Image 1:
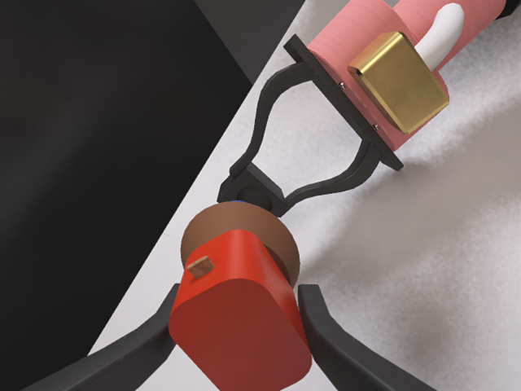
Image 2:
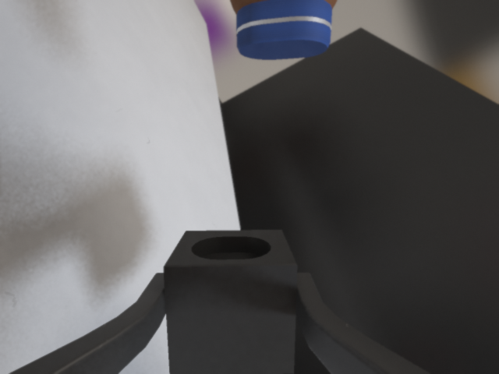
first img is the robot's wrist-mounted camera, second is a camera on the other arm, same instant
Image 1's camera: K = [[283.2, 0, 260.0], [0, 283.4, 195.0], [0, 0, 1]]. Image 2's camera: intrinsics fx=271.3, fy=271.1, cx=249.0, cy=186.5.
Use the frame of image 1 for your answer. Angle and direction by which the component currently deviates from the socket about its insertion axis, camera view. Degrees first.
16.9° clockwise
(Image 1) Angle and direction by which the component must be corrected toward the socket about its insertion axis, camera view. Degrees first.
16.9° counterclockwise
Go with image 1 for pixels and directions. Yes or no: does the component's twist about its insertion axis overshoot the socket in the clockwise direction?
Yes
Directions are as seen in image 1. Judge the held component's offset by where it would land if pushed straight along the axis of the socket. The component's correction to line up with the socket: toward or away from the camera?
Away
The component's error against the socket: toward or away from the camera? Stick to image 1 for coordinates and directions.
Toward
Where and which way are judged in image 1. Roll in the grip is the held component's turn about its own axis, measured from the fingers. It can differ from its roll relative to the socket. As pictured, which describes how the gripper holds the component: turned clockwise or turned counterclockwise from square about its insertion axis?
It's held turned counterclockwise from square.
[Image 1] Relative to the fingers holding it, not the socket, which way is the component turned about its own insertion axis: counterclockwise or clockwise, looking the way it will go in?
Counterclockwise
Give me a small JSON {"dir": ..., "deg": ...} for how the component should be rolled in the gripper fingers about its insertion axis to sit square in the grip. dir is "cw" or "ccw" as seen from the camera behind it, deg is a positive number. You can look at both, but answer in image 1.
{"dir": "cw", "deg": 29.5}
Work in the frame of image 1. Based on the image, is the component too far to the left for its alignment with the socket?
Yes
